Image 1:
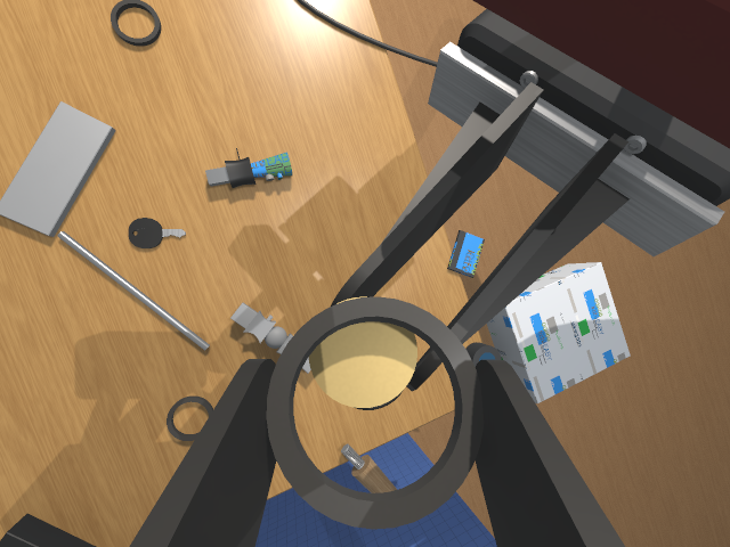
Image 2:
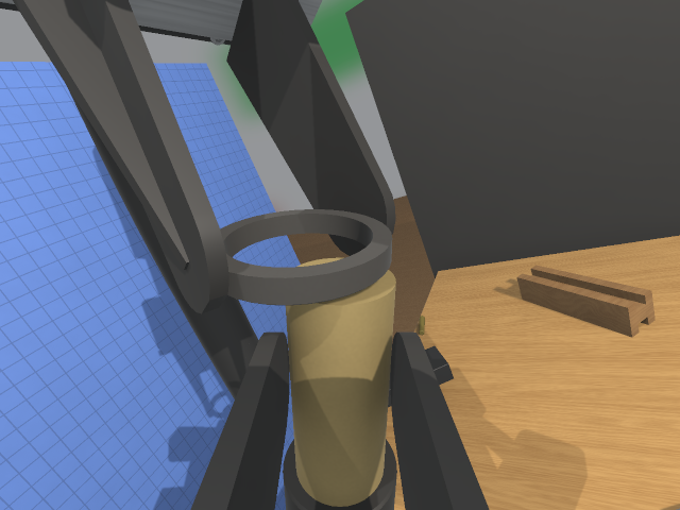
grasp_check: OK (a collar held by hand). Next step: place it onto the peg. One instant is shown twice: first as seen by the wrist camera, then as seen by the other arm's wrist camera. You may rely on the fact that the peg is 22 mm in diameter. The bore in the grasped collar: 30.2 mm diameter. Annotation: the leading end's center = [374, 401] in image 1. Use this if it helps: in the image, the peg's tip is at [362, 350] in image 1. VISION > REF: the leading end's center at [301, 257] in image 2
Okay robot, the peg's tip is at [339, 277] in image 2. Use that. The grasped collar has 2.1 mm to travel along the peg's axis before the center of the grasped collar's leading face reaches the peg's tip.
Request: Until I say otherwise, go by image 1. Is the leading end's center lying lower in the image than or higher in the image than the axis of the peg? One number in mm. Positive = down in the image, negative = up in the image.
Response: 9.7
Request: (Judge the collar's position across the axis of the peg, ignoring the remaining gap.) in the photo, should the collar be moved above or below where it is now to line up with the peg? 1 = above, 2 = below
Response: 1
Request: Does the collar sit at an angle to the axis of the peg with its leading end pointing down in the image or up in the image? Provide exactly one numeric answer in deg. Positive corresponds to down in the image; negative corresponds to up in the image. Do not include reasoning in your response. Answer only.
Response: 1
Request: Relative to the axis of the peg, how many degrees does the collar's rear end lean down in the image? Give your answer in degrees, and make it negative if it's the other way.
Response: -1
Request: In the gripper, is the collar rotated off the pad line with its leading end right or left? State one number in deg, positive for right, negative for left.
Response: -3
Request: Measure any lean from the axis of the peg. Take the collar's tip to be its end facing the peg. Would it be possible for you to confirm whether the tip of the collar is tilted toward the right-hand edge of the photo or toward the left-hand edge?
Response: It is tilted toward the left-hand edge.
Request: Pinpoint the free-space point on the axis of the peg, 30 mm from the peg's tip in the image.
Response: [354, 325]
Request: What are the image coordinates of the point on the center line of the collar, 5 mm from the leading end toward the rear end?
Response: [376, 401]
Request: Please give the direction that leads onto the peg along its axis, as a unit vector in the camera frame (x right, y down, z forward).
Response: [0.03, 0.30, 0.95]
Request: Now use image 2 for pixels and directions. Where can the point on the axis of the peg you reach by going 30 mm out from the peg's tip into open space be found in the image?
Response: [339, 113]
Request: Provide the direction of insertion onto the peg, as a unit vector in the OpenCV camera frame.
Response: [0.00, 0.93, 0.36]
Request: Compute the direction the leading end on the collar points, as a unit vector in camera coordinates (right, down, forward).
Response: [0.03, 0.91, 0.40]
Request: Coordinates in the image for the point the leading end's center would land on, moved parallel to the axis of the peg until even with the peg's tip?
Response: [301, 266]
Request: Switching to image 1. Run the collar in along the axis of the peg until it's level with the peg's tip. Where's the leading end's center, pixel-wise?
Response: [374, 400]
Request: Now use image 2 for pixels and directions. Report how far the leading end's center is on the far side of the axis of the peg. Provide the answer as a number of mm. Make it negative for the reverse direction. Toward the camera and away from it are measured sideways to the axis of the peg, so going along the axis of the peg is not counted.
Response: 6.1
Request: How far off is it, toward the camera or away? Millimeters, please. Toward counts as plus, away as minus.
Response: -6.1 mm
